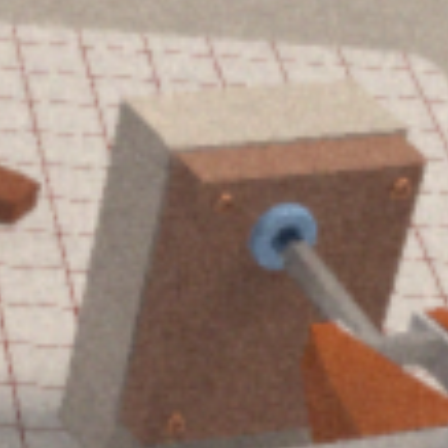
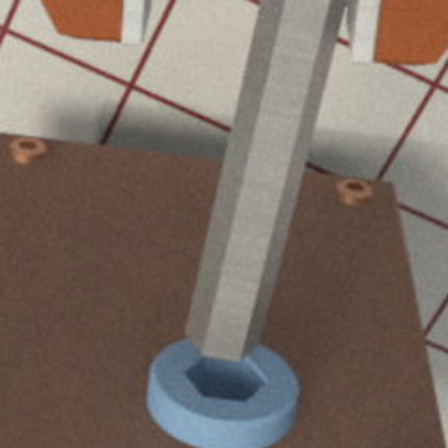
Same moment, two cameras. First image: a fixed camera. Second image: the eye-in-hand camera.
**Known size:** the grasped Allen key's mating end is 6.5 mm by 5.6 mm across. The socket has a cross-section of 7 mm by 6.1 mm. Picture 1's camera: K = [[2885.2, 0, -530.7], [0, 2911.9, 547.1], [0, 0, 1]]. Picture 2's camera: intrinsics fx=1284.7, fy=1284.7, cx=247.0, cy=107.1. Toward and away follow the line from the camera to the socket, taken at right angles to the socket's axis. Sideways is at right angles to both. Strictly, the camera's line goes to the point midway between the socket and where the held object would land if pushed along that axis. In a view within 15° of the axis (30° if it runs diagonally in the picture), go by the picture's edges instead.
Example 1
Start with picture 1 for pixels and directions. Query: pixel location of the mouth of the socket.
(286, 241)
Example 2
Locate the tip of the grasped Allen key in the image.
(293, 253)
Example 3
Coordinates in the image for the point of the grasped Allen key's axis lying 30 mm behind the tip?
(359, 337)
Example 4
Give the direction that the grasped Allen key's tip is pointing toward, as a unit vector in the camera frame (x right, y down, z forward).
[-0.18, -0.59, 0.78]
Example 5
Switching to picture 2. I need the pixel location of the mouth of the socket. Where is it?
(225, 375)
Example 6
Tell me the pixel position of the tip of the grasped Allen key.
(220, 343)
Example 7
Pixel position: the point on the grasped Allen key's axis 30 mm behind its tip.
(298, 21)
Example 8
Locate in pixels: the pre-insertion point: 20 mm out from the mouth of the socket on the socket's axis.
(257, 170)
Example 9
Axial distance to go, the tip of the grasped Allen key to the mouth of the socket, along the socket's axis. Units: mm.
2 mm
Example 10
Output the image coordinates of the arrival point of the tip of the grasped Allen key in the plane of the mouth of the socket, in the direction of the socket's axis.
(217, 364)
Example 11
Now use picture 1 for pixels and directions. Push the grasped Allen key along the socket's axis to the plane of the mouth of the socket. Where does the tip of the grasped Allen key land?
(288, 247)
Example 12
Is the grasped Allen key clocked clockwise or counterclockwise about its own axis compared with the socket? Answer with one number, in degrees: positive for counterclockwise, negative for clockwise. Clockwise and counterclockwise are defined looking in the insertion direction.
0
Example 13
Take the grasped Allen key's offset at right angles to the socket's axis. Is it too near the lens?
No
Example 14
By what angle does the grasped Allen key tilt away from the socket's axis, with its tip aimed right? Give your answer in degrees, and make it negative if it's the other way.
4
